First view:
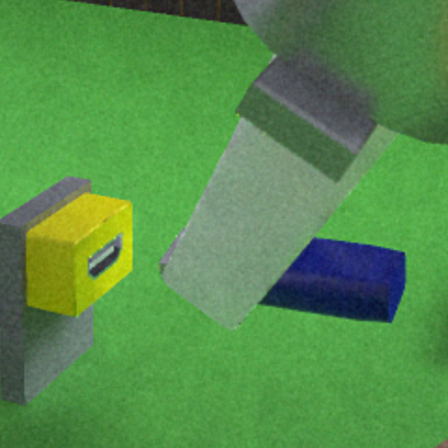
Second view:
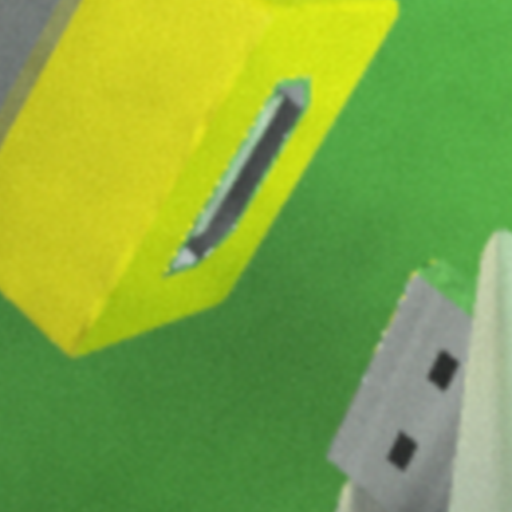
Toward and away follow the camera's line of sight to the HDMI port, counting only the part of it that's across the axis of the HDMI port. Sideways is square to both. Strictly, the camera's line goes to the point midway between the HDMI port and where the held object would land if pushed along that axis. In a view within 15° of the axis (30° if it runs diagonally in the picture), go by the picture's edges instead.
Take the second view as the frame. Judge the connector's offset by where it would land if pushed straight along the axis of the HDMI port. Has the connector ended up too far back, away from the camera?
No

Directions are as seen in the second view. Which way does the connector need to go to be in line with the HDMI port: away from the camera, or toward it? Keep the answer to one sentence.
It needs to go away from the camera.

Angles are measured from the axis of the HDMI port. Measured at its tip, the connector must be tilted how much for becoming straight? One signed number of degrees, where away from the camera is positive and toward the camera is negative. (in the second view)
-3.2°

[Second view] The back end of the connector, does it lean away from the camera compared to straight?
No

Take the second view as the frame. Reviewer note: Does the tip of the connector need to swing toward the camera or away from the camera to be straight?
The tip needs to swing 3.2° toward the camera.

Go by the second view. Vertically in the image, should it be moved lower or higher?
Higher
